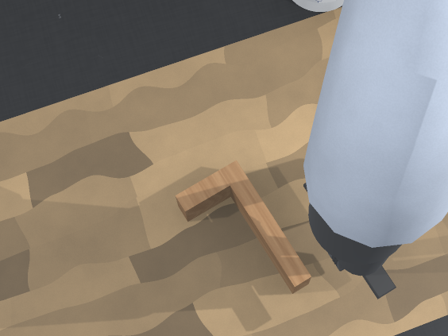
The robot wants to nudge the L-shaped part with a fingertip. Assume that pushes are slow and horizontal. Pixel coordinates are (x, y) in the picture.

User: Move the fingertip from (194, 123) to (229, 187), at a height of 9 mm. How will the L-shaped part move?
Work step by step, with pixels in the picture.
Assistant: In the picture, it goes mostly down.
The center of mass is at (248, 218).
The push's line passes through the center of mass.
Pushing down, through the center of mass, slides it with almost no turn.
Answer: It slides along with almost no turn.
